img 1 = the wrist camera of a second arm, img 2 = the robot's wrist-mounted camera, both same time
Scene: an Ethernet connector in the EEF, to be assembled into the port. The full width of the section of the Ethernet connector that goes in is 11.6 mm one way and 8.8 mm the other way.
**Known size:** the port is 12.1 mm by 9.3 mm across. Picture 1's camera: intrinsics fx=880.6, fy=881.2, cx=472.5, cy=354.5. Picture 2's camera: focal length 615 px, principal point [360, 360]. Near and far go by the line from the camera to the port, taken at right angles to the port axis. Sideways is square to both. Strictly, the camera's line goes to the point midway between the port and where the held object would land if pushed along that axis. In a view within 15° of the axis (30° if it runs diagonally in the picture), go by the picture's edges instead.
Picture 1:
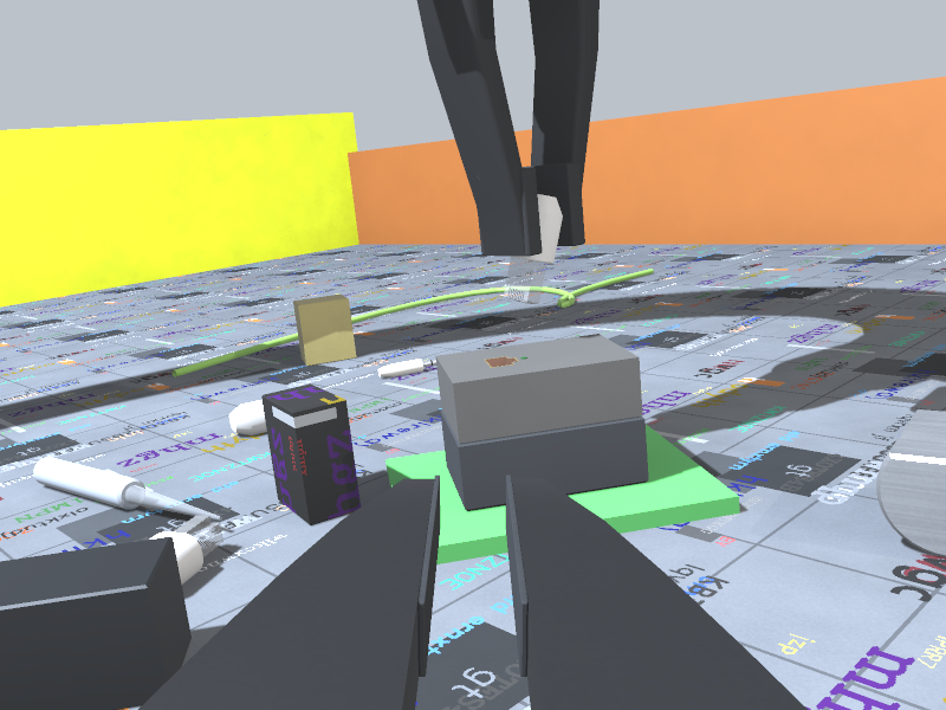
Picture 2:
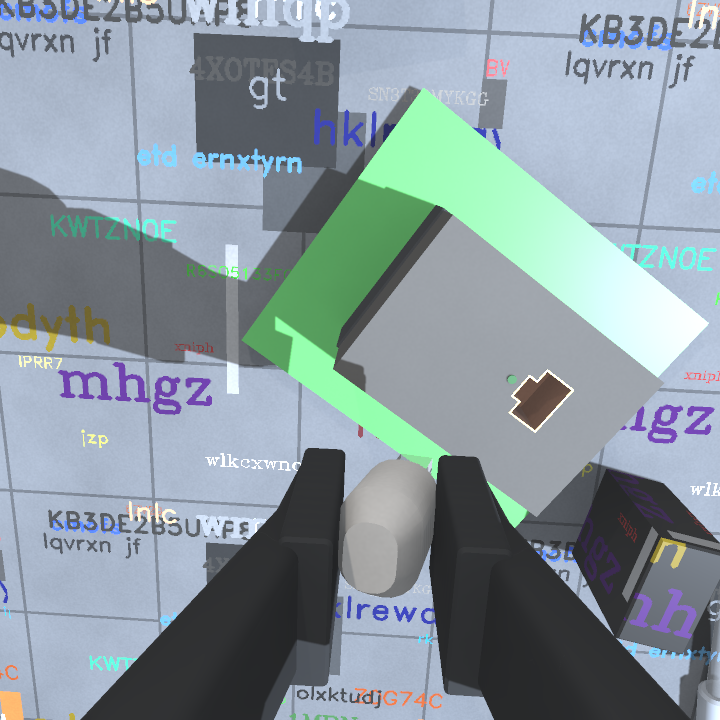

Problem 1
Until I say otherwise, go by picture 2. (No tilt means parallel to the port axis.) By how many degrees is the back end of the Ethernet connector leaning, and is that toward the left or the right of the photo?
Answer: 9°, toward the left.
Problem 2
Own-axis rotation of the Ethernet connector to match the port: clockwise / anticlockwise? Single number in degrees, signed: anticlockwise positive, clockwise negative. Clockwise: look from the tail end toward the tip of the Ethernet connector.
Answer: -34
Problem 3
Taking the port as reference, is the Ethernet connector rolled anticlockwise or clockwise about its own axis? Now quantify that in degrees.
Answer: Anticlockwise, 34 degrees
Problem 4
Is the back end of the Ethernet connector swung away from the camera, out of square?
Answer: No
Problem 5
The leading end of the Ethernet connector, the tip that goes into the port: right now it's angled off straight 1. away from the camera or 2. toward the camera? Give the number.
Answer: 1
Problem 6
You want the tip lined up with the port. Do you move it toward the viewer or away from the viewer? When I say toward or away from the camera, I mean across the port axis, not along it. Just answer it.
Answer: Toward
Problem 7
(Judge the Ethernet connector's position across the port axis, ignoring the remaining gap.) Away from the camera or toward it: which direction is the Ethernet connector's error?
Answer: Away from the camera.
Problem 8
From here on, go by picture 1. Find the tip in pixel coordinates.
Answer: [521, 300]
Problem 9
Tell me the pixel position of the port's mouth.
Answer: [499, 362]
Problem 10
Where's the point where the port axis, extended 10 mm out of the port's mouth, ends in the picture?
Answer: [496, 332]
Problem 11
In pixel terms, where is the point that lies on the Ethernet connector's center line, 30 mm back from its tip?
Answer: [537, 217]
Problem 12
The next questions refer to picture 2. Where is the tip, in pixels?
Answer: [414, 482]
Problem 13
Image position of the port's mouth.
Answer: [541, 401]
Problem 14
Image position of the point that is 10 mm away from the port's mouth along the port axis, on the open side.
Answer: [553, 417]
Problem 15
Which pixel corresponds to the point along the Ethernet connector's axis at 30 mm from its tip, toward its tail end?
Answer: [381, 537]
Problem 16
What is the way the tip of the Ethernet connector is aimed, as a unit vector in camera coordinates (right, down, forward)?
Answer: [0.26, -0.10, 0.96]
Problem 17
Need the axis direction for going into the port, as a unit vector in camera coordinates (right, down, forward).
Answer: [0.03, -0.27, 0.96]
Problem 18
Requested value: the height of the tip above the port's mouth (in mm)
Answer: 14.7 mm
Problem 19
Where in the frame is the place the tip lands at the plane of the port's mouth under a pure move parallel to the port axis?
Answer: [411, 452]
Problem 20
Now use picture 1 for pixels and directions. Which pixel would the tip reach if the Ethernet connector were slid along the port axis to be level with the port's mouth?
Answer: [524, 340]
